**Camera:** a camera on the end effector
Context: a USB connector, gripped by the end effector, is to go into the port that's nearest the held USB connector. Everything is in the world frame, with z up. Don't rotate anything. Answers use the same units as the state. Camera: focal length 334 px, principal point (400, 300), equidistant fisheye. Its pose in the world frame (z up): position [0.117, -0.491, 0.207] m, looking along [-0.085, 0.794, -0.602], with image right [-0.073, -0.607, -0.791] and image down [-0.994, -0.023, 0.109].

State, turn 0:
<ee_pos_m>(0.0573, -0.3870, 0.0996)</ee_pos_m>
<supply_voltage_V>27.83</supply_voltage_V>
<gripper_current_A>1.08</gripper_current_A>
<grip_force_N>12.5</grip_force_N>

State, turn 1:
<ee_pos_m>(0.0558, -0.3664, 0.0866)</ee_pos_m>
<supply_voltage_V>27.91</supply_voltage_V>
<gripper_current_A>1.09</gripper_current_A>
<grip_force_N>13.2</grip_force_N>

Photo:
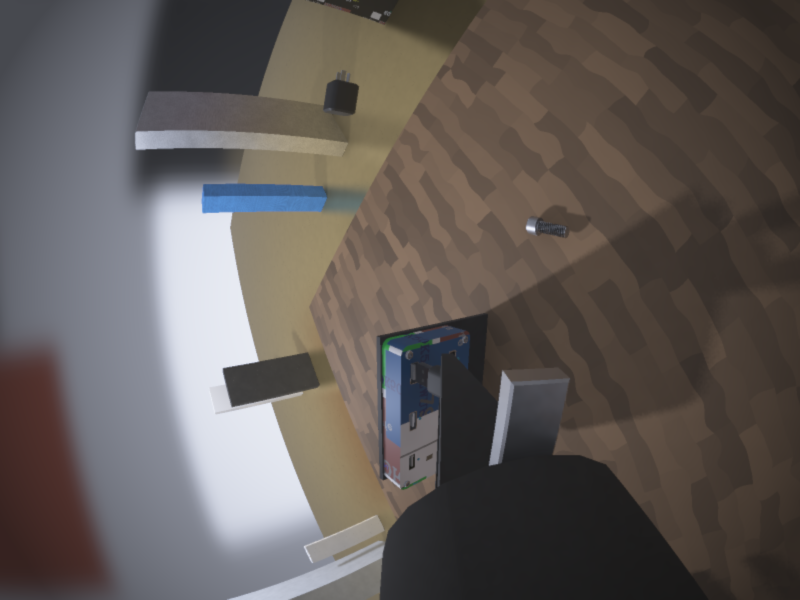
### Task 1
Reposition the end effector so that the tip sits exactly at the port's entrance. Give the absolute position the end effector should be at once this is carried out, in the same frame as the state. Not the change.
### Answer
(0.0553, -0.3643, 0.0887)

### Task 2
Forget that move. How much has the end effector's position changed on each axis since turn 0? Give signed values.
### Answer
(-0.0015, 0.0206, -0.0130)

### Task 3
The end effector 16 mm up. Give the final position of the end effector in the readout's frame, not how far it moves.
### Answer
(0.0558, -0.3664, 0.1026)
